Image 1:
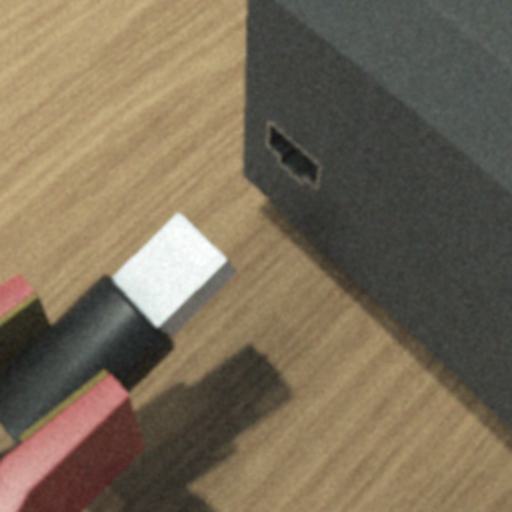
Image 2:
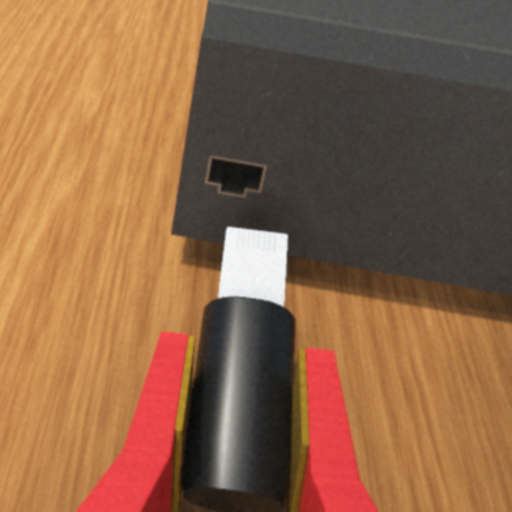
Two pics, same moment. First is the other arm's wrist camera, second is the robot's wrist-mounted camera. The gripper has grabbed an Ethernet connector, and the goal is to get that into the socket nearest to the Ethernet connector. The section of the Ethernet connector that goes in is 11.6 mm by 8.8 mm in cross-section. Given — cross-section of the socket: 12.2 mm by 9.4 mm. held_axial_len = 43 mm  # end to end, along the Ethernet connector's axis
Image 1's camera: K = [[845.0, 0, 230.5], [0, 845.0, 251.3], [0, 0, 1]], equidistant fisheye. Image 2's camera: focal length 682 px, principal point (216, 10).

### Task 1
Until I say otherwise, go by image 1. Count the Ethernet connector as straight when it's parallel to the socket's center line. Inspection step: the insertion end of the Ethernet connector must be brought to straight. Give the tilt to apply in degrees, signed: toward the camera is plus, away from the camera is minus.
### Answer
-14°
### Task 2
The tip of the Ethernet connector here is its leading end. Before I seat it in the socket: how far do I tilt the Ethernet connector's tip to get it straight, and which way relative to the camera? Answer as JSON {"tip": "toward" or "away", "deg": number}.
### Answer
{"tip": "away", "deg": 14}
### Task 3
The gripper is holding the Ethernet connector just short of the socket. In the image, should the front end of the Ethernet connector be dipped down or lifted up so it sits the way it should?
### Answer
down
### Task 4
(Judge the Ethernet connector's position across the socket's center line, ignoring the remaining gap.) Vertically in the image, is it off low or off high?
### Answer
Low
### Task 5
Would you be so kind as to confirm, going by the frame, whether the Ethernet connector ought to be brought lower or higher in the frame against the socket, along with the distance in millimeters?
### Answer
Higher, 2.6 mm
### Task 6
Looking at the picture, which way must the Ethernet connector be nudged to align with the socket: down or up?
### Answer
Up
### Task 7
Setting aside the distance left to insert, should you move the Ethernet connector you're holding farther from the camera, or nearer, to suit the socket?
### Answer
Farther
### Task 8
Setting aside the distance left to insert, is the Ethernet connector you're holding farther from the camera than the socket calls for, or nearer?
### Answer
Nearer
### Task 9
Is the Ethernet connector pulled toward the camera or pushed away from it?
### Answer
pulled
